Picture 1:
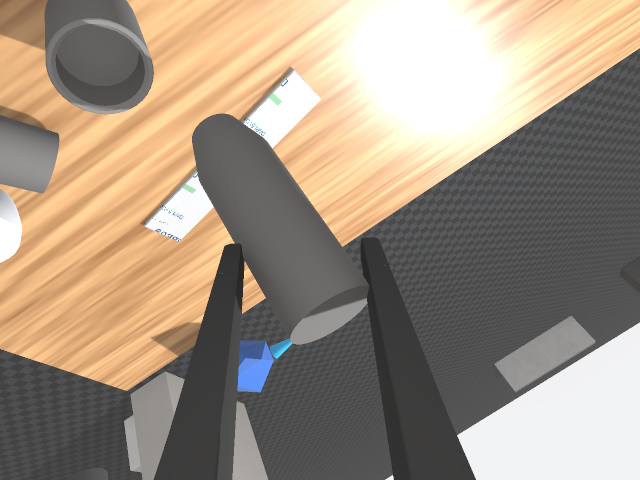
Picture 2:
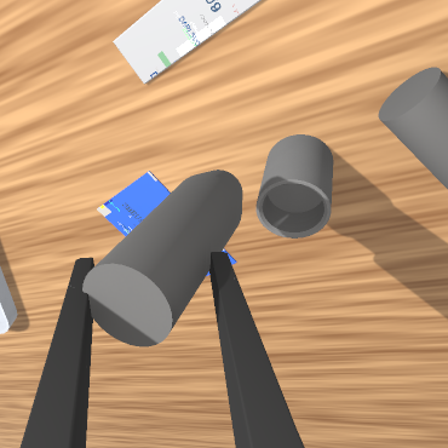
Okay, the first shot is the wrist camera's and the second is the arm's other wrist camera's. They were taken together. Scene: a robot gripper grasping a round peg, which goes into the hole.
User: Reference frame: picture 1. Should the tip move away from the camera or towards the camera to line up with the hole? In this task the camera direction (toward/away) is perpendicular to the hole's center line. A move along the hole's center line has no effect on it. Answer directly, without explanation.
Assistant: towards
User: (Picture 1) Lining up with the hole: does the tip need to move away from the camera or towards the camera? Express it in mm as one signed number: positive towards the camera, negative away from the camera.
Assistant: 22.9
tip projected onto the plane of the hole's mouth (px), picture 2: (230, 162)
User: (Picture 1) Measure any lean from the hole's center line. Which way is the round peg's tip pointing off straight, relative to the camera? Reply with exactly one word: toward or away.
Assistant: toward
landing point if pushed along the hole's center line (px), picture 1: (202, 105)
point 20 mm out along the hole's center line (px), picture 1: (107, 96)
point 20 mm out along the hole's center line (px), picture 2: (288, 238)
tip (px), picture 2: (220, 191)
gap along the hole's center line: 22.6 mm
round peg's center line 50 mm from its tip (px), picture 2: (173, 249)
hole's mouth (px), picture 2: (292, 211)
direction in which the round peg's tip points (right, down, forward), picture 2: [0.40, -0.49, 0.77]
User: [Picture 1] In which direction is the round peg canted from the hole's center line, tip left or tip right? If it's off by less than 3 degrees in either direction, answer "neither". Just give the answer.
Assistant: left
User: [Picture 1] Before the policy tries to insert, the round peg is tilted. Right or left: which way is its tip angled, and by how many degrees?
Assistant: Left, 7 degrees
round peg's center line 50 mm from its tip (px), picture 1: (279, 233)
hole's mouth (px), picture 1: (102, 70)
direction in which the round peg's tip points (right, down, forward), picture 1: [-0.51, -0.74, 0.45]
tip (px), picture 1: (216, 134)
